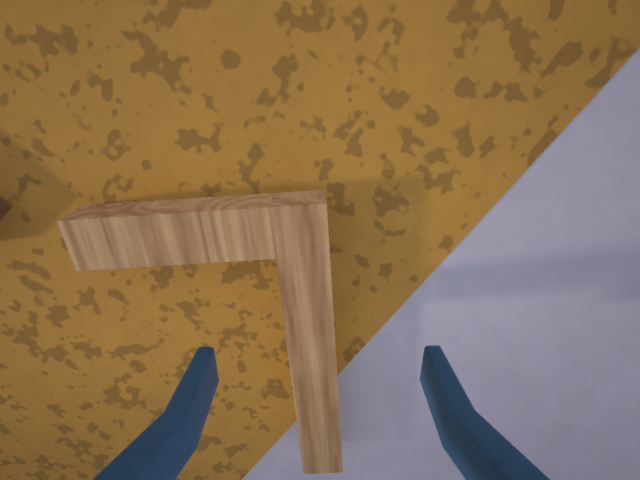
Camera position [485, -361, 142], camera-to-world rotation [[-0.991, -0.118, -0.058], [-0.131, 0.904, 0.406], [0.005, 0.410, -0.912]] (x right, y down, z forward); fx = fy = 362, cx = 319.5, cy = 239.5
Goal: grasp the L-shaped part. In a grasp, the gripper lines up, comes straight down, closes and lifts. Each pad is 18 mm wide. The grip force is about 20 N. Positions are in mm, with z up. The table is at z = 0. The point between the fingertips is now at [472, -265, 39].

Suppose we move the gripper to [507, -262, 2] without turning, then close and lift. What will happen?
A finger hits the L-shaped part on the way in.

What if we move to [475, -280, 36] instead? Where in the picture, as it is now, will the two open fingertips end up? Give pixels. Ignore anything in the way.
[212, 326] and [422, 325]
